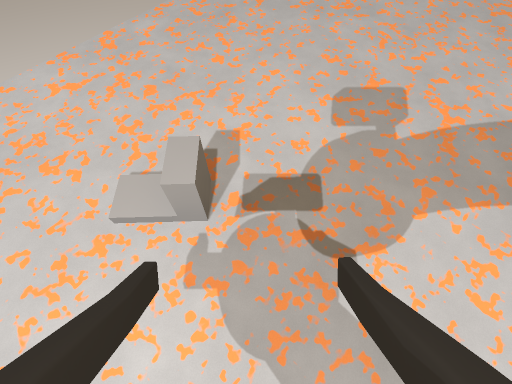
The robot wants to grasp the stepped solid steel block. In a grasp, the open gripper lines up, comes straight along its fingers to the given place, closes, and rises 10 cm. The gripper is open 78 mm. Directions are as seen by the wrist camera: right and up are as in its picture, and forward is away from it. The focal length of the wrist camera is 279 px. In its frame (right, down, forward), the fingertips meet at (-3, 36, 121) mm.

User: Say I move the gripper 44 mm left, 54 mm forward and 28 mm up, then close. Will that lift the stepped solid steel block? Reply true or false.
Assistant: false

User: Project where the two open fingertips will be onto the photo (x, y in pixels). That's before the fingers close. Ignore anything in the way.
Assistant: (118, 206) and (243, 203)

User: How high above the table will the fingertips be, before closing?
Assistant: 45 mm

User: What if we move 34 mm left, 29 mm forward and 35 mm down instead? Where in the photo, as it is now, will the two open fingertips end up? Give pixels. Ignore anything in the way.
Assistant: (113, 325) and (258, 322)

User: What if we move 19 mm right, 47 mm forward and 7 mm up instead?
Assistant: (217, 241) and (346, 238)

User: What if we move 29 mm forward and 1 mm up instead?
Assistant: (176, 258) and (321, 254)

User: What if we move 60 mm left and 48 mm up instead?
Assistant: (19, 165) and (199, 162)

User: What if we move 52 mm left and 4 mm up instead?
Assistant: (38, 267) and (218, 263)

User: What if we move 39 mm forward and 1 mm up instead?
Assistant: (181, 253) and (317, 250)

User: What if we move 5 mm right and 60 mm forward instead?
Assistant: (197, 248) and (317, 245)
